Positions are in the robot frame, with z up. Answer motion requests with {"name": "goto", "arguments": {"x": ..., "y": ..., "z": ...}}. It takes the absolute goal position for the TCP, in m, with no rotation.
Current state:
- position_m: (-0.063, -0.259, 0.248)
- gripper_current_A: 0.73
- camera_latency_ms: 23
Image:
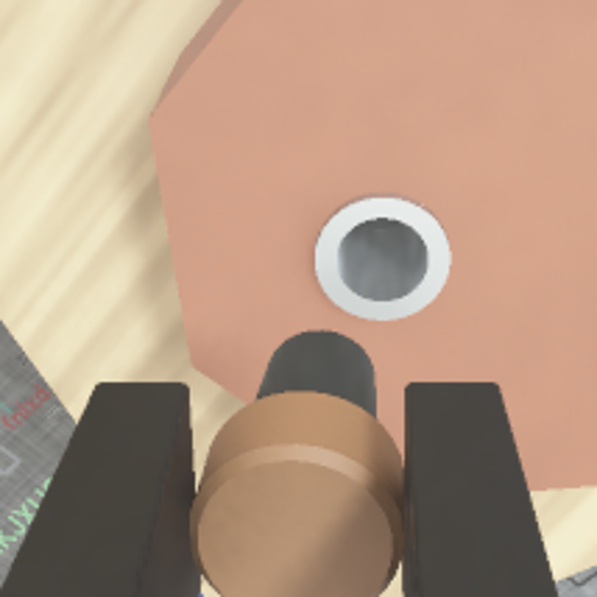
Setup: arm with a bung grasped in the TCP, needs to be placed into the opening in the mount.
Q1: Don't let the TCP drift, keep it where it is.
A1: {"name": "goto", "arguments": {"x": -0.063, "y": -0.259, "z": 0.248}}
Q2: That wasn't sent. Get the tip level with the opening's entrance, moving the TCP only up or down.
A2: {"name": "goto", "arguments": {"x": -0.063, "y": -0.259, "z": 0.189}}
